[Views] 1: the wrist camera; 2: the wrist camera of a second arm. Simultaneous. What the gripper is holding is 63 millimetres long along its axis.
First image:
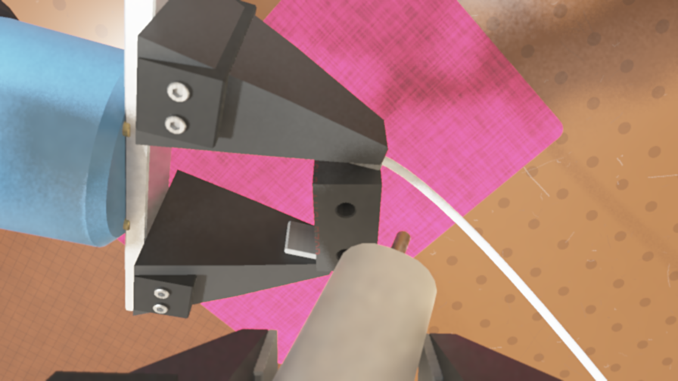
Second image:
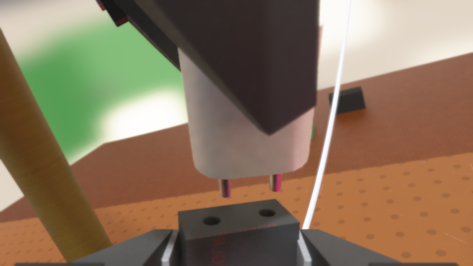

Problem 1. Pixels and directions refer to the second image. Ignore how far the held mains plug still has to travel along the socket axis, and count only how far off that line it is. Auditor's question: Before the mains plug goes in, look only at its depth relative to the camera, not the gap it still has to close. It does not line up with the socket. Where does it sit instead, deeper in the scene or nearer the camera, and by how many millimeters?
Deeper in the scene, 17.2 mm

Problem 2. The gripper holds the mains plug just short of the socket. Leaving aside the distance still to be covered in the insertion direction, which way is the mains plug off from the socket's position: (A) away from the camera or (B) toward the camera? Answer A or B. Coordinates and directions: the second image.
A

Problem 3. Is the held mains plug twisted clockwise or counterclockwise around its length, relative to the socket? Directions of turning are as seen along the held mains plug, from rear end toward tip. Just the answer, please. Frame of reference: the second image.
clockwise

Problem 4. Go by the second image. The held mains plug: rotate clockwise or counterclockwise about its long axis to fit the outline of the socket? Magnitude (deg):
10° counterclockwise

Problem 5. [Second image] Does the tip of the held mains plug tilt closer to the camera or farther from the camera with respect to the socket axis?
farther

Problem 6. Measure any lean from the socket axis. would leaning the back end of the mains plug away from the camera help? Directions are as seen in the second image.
yes

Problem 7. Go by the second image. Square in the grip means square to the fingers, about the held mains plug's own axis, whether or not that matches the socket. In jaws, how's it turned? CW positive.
+12°

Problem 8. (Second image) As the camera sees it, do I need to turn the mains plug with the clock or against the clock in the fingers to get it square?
against

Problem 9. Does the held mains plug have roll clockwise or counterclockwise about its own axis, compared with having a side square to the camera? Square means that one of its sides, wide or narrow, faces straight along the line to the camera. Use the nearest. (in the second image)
counterclockwise

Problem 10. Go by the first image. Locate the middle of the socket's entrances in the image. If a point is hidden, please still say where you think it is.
(345, 234)

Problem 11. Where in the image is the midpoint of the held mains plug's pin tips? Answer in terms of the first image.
(395, 259)

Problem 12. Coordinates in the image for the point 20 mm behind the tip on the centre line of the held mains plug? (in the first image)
(376, 305)

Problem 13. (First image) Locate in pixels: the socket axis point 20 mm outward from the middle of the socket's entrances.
(345, 289)

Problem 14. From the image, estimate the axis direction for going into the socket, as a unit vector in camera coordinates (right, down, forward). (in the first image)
[0.01, -0.65, 0.76]

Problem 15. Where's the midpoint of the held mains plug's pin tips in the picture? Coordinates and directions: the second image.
(250, 191)

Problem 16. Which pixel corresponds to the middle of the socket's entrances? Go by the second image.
(239, 216)

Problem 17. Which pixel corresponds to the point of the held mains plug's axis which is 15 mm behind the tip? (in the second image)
(250, 160)

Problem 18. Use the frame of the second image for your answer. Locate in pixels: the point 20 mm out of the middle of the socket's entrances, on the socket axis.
(240, 157)

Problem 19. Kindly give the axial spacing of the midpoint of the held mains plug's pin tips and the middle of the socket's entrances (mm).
1.5

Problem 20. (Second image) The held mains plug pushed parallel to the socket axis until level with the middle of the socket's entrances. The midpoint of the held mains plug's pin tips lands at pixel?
(250, 195)

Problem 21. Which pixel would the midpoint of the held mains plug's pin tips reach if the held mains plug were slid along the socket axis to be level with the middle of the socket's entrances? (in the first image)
(394, 255)

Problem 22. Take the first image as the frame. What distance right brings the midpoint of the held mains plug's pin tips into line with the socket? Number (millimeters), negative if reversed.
-14.3

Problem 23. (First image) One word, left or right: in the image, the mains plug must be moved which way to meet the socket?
left
